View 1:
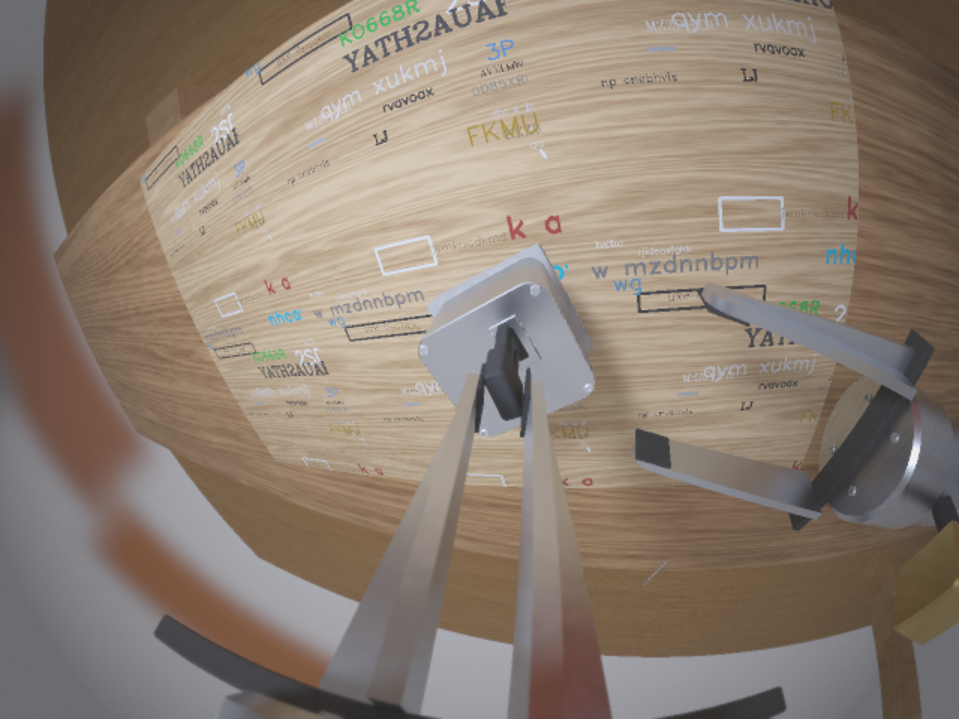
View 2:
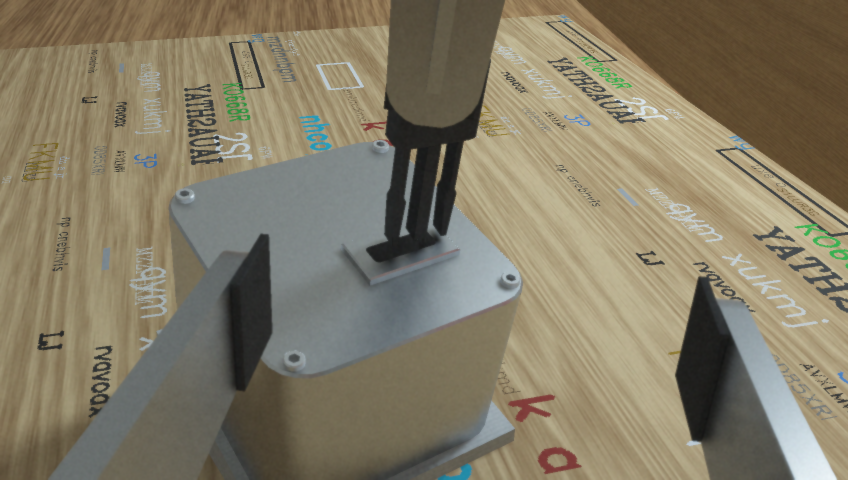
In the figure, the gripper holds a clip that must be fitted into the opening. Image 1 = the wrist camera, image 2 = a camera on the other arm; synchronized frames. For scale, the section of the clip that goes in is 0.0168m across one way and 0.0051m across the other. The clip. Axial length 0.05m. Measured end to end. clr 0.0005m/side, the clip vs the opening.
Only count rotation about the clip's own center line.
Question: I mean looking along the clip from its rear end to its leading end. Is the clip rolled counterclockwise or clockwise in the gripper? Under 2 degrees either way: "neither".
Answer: Counterclockwise
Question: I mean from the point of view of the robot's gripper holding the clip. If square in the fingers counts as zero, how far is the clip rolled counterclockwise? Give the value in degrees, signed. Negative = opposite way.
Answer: +26.8
